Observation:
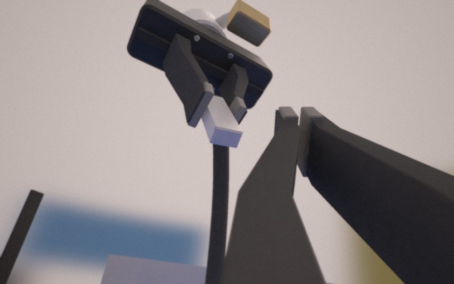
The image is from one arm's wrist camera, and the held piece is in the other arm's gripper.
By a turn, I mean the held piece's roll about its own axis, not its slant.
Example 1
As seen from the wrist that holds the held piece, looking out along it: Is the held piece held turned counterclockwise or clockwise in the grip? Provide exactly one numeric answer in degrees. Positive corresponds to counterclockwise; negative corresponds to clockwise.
-10
